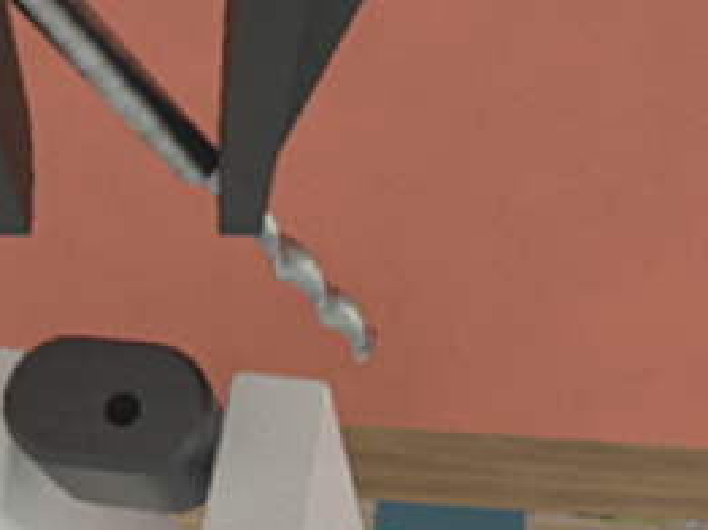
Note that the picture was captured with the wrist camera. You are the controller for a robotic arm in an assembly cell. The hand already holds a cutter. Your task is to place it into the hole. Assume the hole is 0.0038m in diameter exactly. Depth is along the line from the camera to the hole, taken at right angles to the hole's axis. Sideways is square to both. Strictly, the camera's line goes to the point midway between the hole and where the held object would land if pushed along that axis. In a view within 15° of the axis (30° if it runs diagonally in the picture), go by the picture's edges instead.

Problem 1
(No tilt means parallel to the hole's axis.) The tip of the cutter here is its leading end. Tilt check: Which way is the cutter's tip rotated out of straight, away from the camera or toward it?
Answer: The tip is rotated 13° toward the camera.
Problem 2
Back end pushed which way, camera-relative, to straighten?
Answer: Toward the camera.
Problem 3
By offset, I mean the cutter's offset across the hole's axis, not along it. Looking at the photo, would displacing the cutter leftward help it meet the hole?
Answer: Yes
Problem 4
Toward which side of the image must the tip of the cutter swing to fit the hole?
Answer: Left
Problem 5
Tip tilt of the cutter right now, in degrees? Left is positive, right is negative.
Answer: -16°
